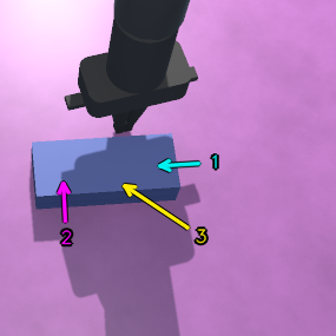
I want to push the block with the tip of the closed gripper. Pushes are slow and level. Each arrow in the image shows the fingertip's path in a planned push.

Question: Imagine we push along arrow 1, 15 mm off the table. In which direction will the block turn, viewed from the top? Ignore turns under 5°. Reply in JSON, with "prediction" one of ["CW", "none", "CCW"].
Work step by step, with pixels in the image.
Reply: The push goes from (198, 163) to (160, 165).
In the image, it goes mostly left.
The center of mass is at (104, 171).
The push's line passes through the center of mass.
Pushing left, through the center of mass, slides it with almost no turn.
Answer: {"prediction": "none"}
